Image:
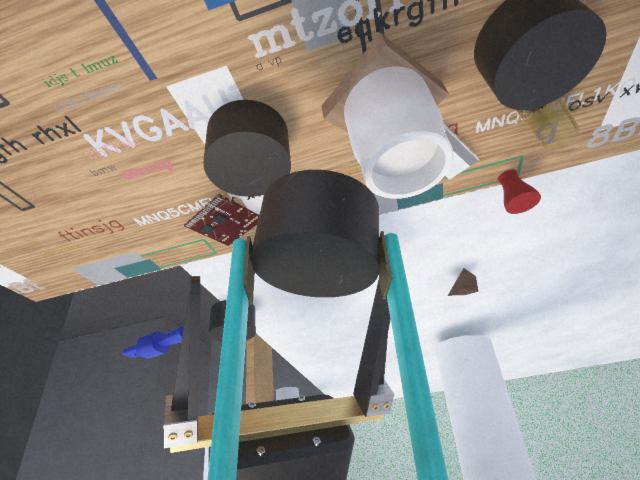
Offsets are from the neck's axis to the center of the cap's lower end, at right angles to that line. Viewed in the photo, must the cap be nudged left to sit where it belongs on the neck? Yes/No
No
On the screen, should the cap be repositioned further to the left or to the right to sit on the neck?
It should be repositioned further to the right.
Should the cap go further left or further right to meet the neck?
right
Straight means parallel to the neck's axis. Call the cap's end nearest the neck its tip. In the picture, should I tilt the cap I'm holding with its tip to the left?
Yes
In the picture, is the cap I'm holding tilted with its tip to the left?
No
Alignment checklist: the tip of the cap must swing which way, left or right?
left
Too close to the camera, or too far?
Too close.
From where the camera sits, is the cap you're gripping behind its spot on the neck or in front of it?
In front
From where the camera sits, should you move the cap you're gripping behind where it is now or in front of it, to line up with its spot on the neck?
Behind
